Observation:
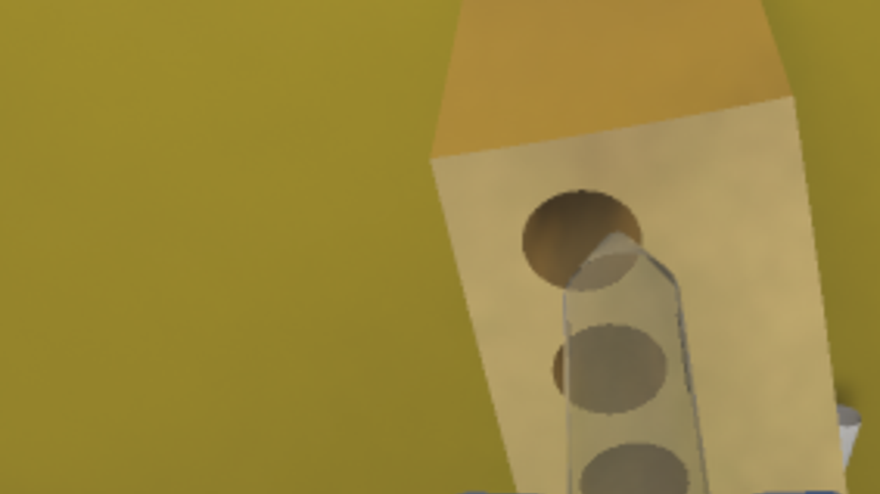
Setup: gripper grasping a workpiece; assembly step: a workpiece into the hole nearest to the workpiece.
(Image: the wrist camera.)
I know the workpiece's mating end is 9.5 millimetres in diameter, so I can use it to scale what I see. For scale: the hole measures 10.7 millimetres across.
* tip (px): x=616, y=243
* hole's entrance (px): x=582, y=241
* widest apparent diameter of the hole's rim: 120 px
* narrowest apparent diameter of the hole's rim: 101 px
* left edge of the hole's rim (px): x=522, y=243
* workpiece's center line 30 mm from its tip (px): x=636, y=475
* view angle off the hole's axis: 30°
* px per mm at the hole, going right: 11.3
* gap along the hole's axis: 4 mm
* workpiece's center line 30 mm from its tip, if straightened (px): x=627, y=459
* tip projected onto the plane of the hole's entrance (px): x=615, y=221
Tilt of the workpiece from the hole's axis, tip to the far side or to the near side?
near side
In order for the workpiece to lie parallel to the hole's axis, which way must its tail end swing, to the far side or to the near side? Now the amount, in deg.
near side, 3°
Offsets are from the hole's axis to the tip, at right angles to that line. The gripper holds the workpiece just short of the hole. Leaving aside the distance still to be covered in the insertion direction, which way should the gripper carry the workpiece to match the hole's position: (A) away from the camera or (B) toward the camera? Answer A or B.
A
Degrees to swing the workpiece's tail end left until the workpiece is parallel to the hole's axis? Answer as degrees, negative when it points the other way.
1
